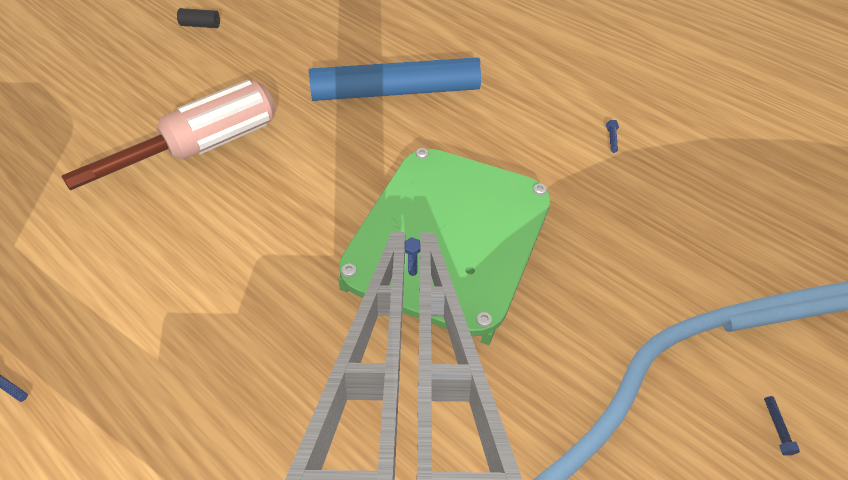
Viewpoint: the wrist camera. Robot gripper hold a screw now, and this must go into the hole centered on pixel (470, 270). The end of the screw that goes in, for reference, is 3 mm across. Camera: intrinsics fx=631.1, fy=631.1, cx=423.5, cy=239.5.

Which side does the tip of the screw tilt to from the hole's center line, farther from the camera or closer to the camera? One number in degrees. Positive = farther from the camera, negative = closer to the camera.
+7
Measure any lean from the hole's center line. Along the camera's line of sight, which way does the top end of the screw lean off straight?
Toward the camera
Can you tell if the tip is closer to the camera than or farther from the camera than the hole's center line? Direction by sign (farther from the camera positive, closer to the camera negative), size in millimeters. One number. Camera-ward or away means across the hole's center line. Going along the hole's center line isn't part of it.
-7.7
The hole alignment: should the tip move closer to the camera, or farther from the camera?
farther
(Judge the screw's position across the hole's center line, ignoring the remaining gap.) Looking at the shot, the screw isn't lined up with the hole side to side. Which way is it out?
Left
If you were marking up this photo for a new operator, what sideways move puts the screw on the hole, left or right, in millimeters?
Right, 18.6 mm
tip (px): (412, 272)
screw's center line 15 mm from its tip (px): (412, 247)
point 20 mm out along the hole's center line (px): (474, 232)
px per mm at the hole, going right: 3.0
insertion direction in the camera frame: [-0.02, 0.63, 0.78]
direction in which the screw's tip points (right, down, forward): [-0.01, 0.53, 0.85]
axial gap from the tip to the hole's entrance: 7.6 mm
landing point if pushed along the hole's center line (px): (412, 285)
